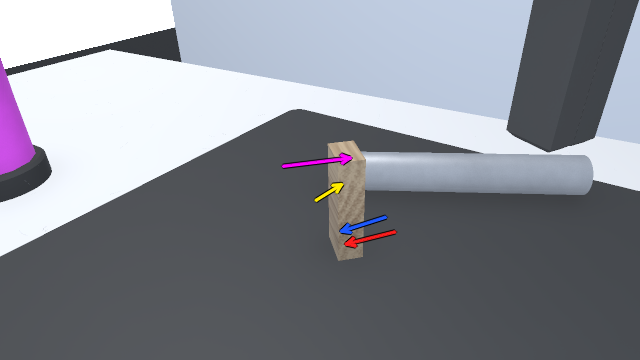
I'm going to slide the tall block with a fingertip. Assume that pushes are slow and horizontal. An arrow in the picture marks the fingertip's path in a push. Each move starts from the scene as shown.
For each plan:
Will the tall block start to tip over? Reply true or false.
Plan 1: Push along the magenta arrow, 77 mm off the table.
true
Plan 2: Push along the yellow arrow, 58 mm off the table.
true
